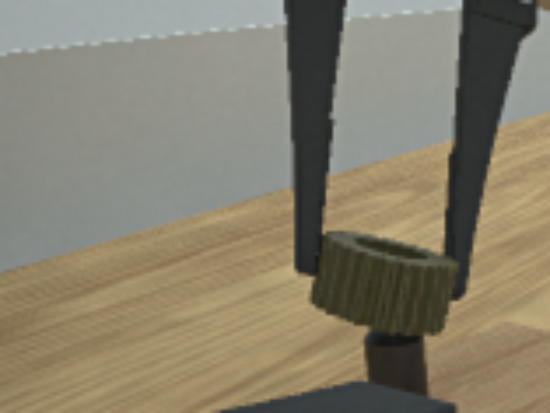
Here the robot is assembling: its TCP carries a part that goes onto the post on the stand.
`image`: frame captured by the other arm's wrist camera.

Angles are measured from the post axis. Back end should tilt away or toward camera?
toward
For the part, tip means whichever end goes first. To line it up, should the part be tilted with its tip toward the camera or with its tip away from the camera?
Tilt it 5° with its tip away from the camera.
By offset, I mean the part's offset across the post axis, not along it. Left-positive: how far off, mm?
3.4 mm
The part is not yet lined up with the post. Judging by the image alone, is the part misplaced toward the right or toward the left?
Toward the left
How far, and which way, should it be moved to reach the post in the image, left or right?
3.4 mm right
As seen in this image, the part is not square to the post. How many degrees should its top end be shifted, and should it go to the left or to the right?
17 degrees, to the left
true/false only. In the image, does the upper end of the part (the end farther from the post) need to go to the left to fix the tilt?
true
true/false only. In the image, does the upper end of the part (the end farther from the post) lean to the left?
false
